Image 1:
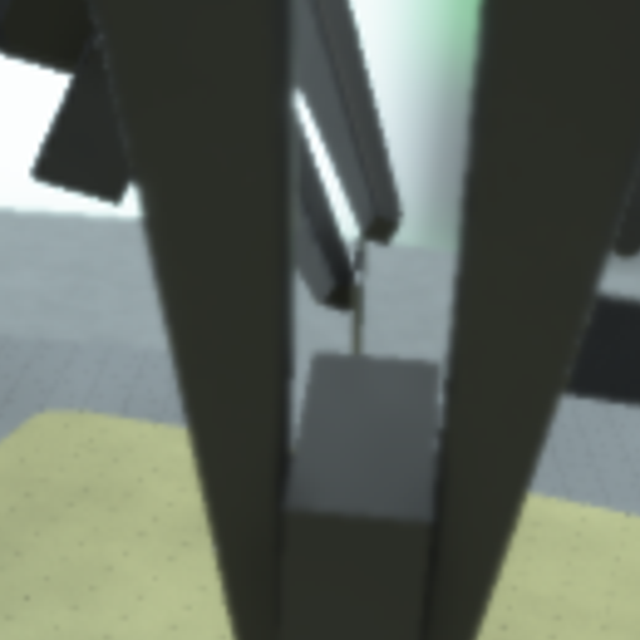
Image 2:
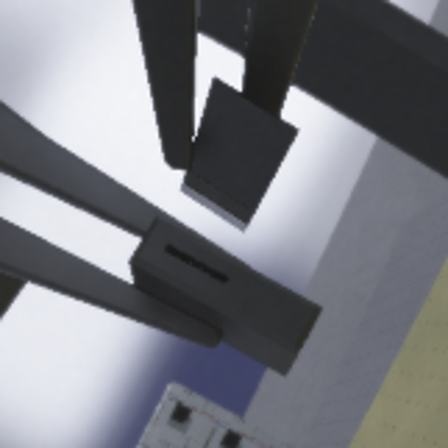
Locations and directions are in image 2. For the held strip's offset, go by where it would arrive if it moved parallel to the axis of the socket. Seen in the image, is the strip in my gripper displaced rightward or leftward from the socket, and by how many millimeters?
Rightward, 3 mm
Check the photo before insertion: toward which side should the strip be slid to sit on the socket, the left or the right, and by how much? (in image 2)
The left, 3 mm
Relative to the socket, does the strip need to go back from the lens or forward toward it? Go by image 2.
Forward toward the lens, 1 mm.
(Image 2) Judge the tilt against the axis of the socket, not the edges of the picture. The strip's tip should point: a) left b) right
b
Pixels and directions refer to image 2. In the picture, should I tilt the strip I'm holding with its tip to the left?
No
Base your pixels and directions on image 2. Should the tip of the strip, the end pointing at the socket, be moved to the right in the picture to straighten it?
Yes
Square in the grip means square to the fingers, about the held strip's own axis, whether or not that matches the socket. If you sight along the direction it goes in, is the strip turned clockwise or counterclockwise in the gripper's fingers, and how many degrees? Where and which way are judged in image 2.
Clockwise, 27 degrees
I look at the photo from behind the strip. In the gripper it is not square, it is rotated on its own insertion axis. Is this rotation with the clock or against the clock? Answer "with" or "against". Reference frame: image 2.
with
